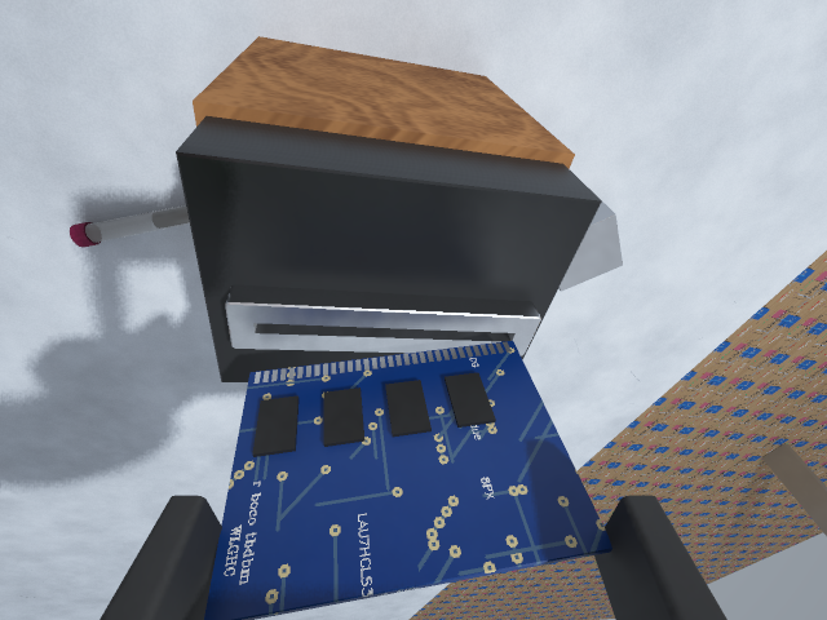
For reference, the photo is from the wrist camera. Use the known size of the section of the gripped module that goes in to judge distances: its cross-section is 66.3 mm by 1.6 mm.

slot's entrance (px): [392, 333]
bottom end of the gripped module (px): [386, 357]
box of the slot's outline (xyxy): [253, 323, 515, 342]
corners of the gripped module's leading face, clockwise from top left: [255, 371], [508, 340], [507, 344], [257, 375]
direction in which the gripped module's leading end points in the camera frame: [-0.16, -0.64, 0.75]
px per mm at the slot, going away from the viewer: 2.7
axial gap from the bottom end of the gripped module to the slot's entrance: 0.0062 m
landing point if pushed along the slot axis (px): [384, 340]
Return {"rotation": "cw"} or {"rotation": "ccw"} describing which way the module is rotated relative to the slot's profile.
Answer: {"rotation": "ccw"}
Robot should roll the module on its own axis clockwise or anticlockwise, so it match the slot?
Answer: clockwise
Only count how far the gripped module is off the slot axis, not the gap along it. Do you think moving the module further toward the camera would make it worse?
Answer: No
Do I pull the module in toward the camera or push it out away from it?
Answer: Pull it in toward the camera, 2.2 mm.
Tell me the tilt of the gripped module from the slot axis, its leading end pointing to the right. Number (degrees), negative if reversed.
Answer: -2
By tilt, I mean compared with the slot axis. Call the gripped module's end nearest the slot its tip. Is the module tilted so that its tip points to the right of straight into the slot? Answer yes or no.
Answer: no
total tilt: 2 degrees
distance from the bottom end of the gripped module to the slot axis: 0.0031 m
